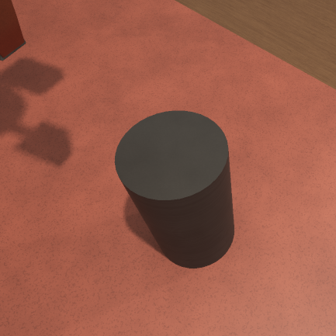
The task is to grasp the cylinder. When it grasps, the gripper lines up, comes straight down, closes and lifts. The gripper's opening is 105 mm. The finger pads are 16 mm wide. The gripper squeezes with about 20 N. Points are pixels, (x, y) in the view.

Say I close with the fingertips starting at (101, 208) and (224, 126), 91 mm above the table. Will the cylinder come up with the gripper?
Yes
